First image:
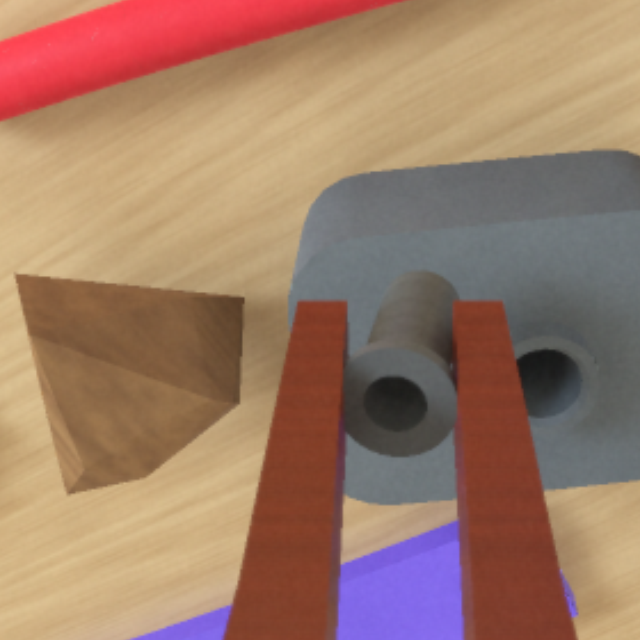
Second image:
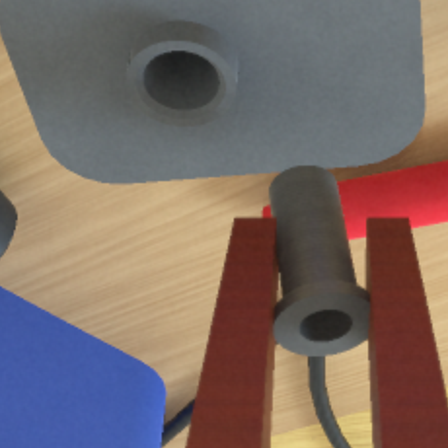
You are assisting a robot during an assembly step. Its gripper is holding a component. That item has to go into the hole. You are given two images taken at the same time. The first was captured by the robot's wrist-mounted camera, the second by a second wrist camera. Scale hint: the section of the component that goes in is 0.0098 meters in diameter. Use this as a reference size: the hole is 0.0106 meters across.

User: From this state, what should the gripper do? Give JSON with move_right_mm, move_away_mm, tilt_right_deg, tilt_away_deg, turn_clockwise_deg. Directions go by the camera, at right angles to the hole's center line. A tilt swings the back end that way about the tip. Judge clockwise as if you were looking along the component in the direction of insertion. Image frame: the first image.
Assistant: {"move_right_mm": 14.1, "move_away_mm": 17.0, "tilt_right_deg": 7, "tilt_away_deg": 1, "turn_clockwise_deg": 0}
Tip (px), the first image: (421,306)
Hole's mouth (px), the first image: (543,387)
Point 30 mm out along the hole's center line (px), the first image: (572,518)
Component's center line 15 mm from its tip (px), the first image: (406,364)
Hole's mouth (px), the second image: (180,85)
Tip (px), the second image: (303,190)
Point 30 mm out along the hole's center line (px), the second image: (154,253)
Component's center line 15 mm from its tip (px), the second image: (316,271)
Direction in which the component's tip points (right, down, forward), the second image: [-0.13, -0.71, 0.69]
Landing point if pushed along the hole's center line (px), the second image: (303,162)
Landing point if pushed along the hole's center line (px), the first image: (420,287)
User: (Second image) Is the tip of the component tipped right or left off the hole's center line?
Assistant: Left
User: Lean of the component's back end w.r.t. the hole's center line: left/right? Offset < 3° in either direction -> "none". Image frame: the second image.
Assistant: Right
